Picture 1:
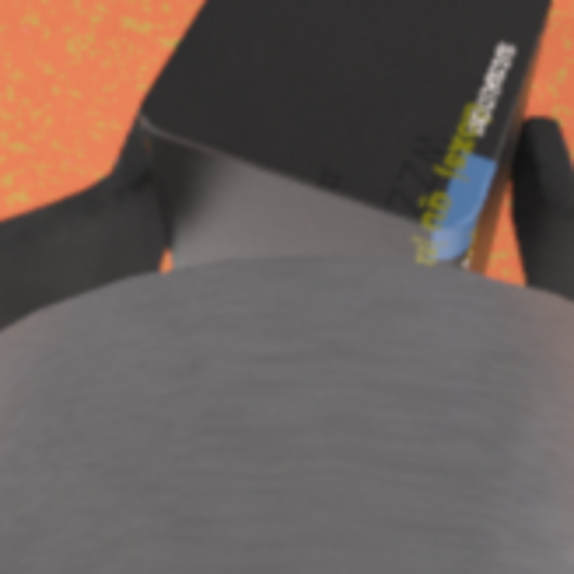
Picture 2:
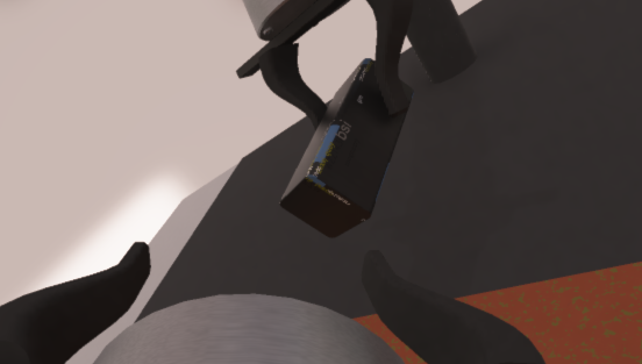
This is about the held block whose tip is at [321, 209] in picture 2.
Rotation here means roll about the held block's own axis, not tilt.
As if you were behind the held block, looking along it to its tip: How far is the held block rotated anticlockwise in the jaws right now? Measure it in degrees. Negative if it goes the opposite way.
-19
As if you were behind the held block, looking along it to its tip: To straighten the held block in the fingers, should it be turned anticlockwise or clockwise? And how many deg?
Anticlockwise, 19°
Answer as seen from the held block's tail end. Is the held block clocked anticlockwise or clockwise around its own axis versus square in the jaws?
Clockwise
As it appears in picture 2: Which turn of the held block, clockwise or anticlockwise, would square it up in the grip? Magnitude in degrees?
Clockwise, 19°
